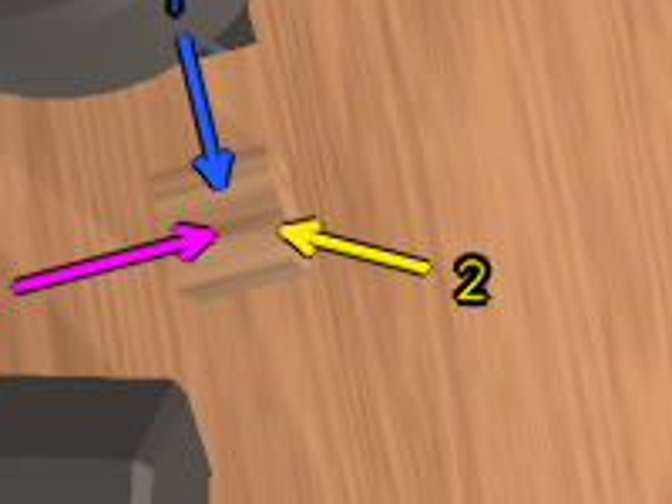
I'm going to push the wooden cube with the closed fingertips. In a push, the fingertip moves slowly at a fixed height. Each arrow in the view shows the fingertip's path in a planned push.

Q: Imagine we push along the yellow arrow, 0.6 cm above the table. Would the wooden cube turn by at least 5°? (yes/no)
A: no
